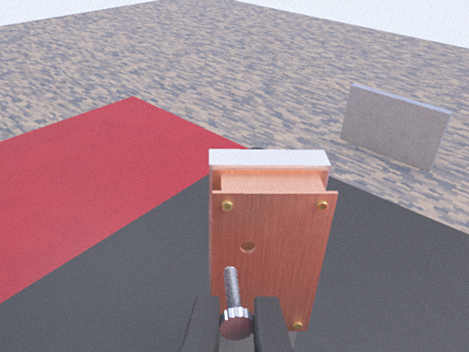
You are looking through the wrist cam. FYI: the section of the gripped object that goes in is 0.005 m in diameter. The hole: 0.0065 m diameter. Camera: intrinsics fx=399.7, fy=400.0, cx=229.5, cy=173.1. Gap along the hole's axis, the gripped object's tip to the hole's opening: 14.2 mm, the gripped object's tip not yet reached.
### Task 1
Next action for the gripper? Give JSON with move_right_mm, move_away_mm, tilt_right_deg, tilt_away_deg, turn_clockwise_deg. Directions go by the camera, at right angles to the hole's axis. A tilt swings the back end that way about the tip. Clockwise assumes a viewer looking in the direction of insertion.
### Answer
{"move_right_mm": 7.9, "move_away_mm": 2.3, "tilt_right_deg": -3, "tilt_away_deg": 4, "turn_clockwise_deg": 0}
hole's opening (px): [248, 247]
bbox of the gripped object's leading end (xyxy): [223, 266, 236, 275]
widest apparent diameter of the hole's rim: 16 px
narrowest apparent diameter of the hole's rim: 11 px
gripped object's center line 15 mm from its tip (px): [233, 301]
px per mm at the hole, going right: 2.4
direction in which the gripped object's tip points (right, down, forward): [-0.09, -0.49, 0.86]
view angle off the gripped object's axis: 44°
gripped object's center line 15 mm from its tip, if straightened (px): [231, 303]
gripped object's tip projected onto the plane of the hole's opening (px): [228, 245]
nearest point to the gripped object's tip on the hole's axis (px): [250, 273]
